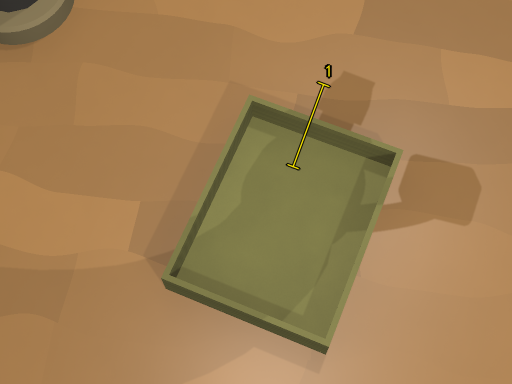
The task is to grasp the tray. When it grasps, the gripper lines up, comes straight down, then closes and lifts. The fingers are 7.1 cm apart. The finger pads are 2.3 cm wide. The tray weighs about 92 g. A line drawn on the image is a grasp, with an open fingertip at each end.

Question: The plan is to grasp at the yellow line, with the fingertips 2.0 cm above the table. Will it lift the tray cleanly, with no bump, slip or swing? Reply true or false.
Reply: true
